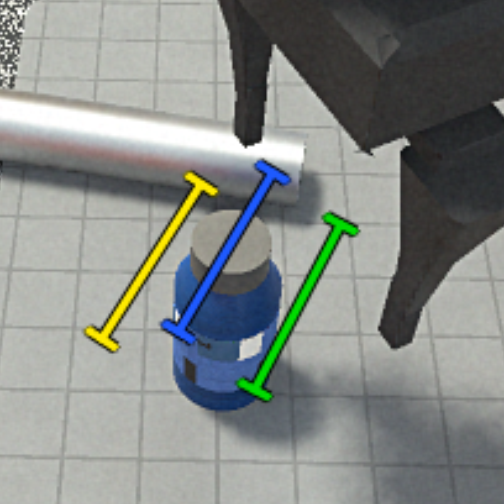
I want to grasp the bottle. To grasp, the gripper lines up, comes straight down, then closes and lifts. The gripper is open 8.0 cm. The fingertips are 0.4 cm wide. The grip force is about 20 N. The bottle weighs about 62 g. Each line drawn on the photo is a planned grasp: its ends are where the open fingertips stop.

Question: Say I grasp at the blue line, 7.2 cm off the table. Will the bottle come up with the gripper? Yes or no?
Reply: Yes
